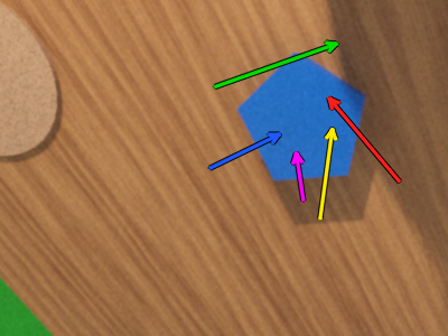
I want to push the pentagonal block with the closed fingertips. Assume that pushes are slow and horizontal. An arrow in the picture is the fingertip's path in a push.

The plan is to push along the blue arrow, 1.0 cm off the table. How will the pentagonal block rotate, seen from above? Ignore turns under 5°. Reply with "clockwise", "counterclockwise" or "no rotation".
no rotation
